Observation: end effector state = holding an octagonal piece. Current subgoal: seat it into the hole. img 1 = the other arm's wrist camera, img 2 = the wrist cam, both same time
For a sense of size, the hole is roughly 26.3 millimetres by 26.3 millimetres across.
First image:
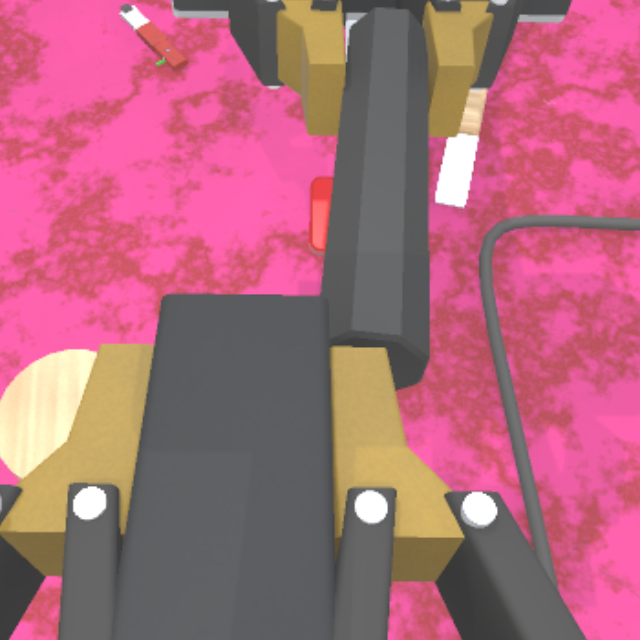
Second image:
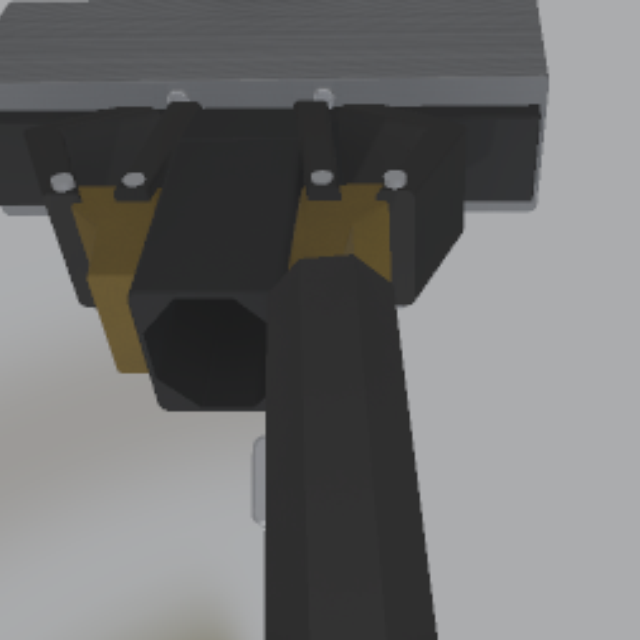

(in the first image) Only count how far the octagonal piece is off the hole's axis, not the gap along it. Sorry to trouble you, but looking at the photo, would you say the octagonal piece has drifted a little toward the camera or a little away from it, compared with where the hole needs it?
away

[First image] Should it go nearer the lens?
Yes

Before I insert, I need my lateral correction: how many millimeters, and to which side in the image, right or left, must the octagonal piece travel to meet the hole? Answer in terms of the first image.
23 mm, left

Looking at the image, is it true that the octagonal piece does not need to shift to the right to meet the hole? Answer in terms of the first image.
Yes

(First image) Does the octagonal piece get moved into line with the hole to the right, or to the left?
left

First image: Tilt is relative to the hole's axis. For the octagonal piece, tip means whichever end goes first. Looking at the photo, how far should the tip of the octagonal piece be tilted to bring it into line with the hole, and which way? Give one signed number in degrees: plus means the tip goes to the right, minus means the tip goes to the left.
6°
